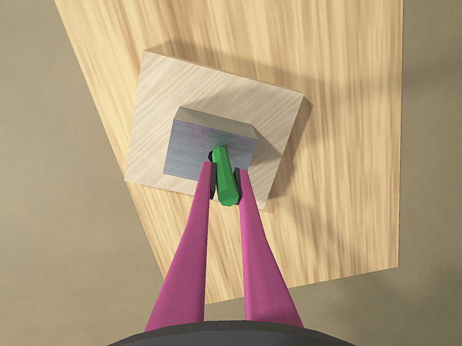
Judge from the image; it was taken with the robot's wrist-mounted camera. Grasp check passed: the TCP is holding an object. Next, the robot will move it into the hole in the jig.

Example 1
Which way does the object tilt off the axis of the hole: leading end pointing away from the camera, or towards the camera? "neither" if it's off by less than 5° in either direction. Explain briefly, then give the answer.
If it were straight, the object would be seen about 21° from end-on
It's seen about 22° from end-on
Its rear end leans 22 - 21 = 1° away from the camera, so its leading end points towards the camera
Answer: neither
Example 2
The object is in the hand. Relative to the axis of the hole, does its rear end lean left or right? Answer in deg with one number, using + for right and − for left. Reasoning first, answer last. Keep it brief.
Leading end at [219, 153]
50 mm back along its center line: [228, 195]
If it were straight, that would be at [221, 194]
The difference has a component of 6.4 px right
At about 2.29 px/mm, that's 6.4 / 2.29 = 2.8 mm
Its rear end leans asin(2.8 / 50) = 3° that way, so its leading end points left
Answer: +3
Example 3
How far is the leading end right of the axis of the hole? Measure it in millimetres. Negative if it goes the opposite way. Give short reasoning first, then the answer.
Leading end at [219, 153], hole at [215, 156]
Gap along the axis ≈ 0.4 mm
Pushed straight in, it lands at [219, 153]
Its miss has a component of 4.0 px right
Scale that way ≈ 1.71 px/mm
Offset = 4.0 / 1.71 = 2.3 mm
Answer: +2.3
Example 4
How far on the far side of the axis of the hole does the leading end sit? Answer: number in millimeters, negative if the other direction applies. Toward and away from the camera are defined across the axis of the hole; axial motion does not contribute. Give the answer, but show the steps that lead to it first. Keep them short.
Leading end at [219, 153], hole at [215, 156]
Gap along the axis ≈ 0.4 mm
Pushed straight in, it lands at [219, 153]
Its miss has a component of 3.2 px towards the camera
Scale that way ≈ 1.6 px/mm
Offset = 3.2 / 1.6 = 2.0 mm
Answer: -2.0
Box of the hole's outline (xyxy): [208, 149, 223, 163]
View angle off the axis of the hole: 21°
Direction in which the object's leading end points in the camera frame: [-0.11, -0.42, 0.90]
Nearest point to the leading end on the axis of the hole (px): [215, 157]
